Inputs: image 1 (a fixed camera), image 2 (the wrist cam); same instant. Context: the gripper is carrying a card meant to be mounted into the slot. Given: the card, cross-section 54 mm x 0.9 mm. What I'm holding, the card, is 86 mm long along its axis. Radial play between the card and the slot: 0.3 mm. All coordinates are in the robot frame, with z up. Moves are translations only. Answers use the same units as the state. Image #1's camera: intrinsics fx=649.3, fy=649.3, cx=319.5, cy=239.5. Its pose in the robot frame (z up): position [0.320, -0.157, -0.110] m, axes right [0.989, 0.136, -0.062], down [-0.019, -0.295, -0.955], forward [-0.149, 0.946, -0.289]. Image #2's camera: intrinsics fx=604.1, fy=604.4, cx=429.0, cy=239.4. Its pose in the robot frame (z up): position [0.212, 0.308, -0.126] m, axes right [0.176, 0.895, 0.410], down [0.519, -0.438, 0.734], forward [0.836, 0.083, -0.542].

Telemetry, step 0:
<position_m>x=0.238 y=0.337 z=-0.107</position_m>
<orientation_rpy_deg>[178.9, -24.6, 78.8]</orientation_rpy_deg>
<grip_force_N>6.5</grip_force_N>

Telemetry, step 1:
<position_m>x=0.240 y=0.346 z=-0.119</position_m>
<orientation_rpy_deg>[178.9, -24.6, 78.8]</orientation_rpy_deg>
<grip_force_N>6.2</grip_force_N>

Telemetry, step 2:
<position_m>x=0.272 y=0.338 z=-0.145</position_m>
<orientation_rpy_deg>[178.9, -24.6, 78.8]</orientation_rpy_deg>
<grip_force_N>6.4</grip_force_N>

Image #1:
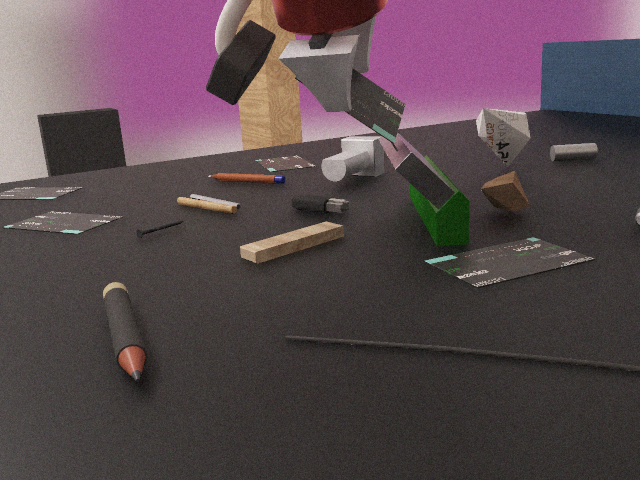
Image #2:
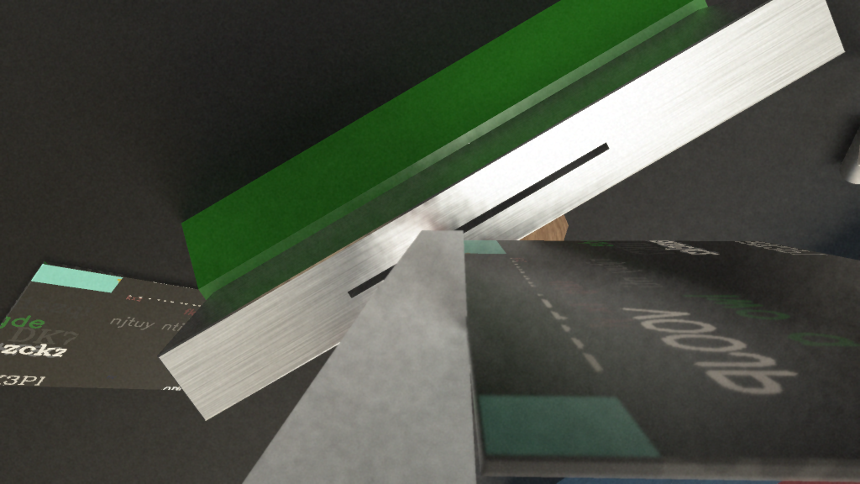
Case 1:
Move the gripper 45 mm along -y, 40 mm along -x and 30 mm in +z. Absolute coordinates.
x=0.232 y=0.293 z=-0.115
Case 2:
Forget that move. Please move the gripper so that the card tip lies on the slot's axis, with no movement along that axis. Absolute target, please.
x=0.264 y=0.319 z=-0.155
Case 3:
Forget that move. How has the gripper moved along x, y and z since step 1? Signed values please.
x=0.032 y=-0.008 z=-0.026
